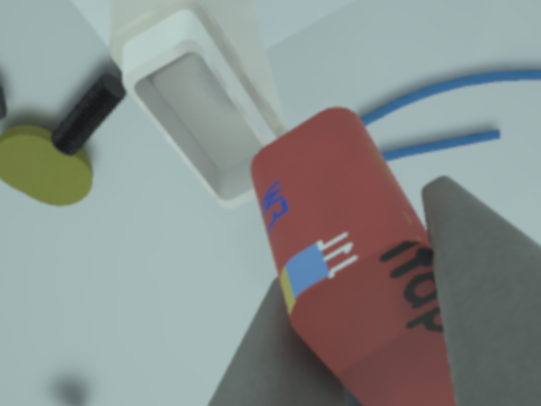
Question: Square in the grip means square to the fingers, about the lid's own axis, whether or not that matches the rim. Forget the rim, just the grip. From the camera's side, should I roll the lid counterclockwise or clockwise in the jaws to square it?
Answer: counterclockwise
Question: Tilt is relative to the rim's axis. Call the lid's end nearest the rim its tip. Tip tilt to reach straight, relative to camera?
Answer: 5.0° toward the camera.
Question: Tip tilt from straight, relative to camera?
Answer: 5.0° away from the camera.
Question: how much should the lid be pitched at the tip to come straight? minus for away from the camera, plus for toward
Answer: +5.0°
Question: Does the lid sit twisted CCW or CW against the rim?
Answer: It sits twisted 2.6° CCW.
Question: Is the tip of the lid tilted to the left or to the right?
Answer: The tip is tilted to the left.
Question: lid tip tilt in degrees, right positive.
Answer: -2.5
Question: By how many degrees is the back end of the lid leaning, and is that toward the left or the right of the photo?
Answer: 2.5°, toward the right.
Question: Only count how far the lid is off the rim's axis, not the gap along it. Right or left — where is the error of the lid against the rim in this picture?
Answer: Right
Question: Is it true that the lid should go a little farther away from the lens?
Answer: No
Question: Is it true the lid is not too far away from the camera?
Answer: No
